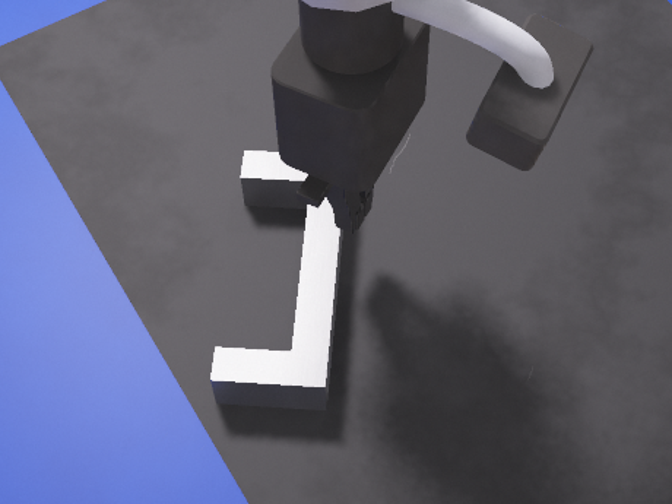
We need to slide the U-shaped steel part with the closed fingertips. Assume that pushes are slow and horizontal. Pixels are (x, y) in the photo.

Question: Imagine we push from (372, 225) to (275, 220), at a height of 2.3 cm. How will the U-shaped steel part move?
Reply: It slides, and turns counterclockwise by about 30° (seen from above).
